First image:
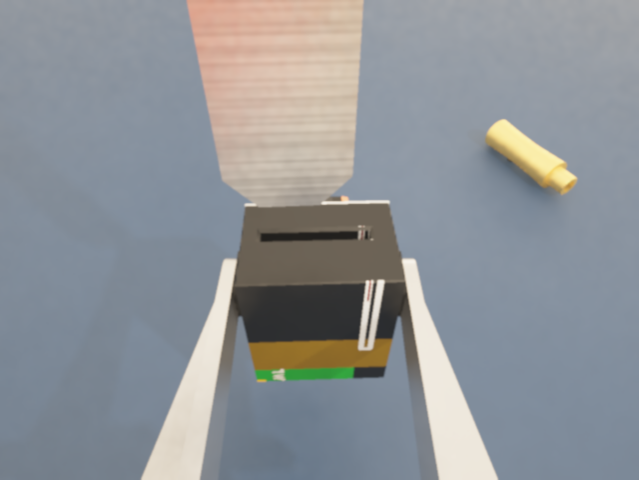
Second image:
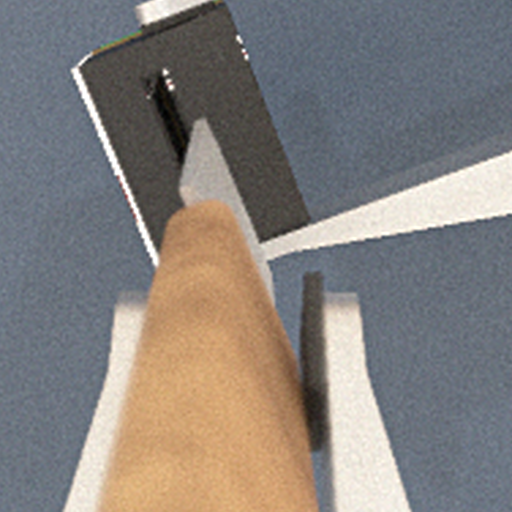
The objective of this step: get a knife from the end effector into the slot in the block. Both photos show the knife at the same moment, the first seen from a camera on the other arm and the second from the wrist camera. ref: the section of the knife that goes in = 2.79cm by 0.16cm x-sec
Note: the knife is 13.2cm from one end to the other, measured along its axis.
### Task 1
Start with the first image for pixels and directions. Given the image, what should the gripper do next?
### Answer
Tilt the knife's rear end 2° toward the camera, pivoting on its tip. Move the knife 6 mm right and 6 mm away from the camera. Then slide it straight in.
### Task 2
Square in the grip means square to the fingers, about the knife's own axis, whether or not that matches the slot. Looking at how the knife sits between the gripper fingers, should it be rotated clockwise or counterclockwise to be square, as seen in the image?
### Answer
Clockwise
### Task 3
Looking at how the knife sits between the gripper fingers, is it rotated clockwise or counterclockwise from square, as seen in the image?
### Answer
Counterclockwise
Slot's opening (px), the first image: (315, 233)
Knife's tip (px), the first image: (289, 204)
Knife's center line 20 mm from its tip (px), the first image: (284, 126)
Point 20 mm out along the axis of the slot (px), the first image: (314, 173)
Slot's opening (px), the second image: (186, 155)
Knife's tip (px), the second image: (234, 189)
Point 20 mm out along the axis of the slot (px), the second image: (185, 175)
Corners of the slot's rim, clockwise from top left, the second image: (145, 81), (162, 74), (225, 226), (208, 233)
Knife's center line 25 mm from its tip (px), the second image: (233, 224)
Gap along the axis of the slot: 16 mm
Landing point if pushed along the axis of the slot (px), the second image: (231, 172)
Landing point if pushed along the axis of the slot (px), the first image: (293, 252)
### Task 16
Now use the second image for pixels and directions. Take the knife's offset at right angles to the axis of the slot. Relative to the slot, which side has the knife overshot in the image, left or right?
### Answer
Right
